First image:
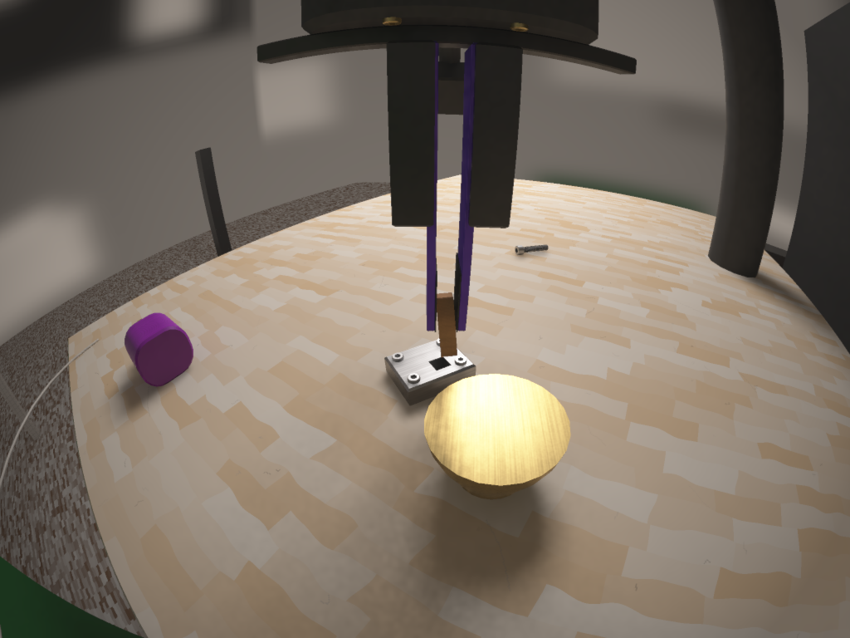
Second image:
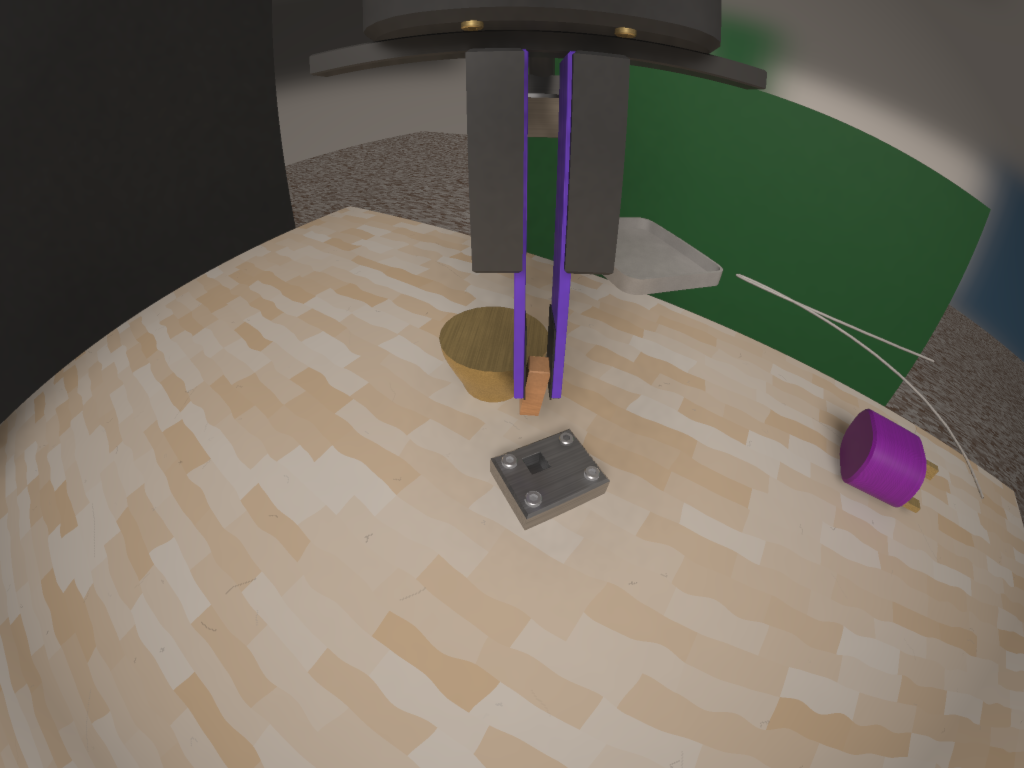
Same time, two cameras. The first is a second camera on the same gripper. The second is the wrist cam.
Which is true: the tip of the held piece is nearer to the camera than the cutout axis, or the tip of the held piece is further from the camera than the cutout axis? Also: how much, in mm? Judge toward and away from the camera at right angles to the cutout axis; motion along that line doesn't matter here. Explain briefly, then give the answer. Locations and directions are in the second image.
The second image: tip at [528, 408], cutout at [536, 462]
The first image: tip at [448, 353], cutout at [439, 363]
Let g be the gap along the axis, d the offset away from the second image's camera, and s the offset to the right in the second image
s ≈ -5.7 mm
In the second image it looks 19.7 mm out along the axis: 0.6 g + 0.8 d + 0.02 s = 19.7
In the first image it looks 4.2 mm out along the axis: 0.78 g - 0.62 d + 0.08 s = 4.2
Solving: g = 16.1 mm, d = 12.7 mm
Answer: 12.7 mm further
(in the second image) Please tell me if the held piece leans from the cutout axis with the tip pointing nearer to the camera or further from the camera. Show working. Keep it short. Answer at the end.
If it were straight, the held piece would be seen about 44° from end-on
It's seen about 34° from end-on
Its top leans 44 - 34 = 10° nearer to the camera, so its tip points further from the camera
Answer: Further
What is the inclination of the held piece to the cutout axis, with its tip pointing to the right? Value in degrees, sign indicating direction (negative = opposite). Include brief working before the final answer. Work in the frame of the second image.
Tip at [528, 408]
20 mm back along its center line: [536, 375]
If it were straight, that would be at [533, 367]
The difference has a component of 4.5 px to the right
At about 2.95 px/mm, that's 4.5 / 2.95 = 1.5 mm
Its top leans asin(1.5 / 20) = 4° that way, so its tip points to the left
Answer: -4
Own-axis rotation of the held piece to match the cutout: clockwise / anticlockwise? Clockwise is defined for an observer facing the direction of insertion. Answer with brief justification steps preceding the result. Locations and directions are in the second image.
Across its tip, its midline runs from [520, 407] to [536, 408]
Matched to the cutout, that would run from [521, 410] to [535, 405]
So it's rolled about 27° clockwise
Answer: Anticlockwise
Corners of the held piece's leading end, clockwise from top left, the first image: [441, 350], [455, 349], [456, 355], [442, 357]
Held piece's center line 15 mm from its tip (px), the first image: [446, 320]
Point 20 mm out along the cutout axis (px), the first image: [438, 329]
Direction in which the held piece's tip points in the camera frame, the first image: [0.10, 0.93, 0.35]
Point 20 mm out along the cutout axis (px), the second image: [541, 428]
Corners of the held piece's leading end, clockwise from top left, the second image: [520, 400], [536, 401], [537, 415], [520, 414]
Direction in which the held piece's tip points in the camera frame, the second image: [-0.10, 0.59, 0.80]
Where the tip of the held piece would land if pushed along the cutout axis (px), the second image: [525, 435]
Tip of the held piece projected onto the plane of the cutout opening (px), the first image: [449, 381]
